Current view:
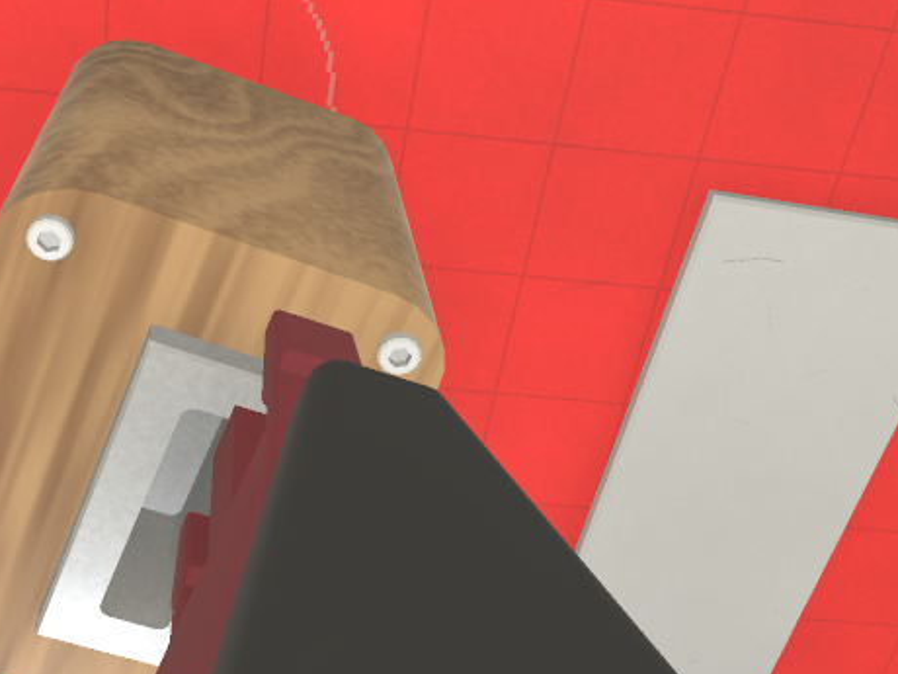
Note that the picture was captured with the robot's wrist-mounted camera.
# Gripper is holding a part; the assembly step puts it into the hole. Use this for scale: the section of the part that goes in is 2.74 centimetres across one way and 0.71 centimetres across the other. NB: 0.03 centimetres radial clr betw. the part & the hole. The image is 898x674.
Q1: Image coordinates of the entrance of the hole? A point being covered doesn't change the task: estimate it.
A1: (175, 525)
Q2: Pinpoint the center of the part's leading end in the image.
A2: (262, 438)
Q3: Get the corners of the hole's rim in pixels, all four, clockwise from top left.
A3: (184, 405), (261, 429), (166, 632), (96, 613)
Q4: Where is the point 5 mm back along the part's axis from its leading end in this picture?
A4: (263, 474)
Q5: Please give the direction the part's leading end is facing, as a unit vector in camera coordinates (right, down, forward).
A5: [-0.03, -0.43, 0.90]
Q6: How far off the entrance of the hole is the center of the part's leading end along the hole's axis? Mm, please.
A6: 9.0 mm
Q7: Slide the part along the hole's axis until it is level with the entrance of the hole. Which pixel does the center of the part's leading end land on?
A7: (262, 380)
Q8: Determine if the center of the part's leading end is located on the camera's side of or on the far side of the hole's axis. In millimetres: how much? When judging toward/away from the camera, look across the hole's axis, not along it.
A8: 17.8 mm to the camera's side
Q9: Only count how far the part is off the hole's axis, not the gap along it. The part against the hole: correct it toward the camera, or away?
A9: away
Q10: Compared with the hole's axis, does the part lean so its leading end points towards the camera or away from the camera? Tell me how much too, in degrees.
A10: 1° away
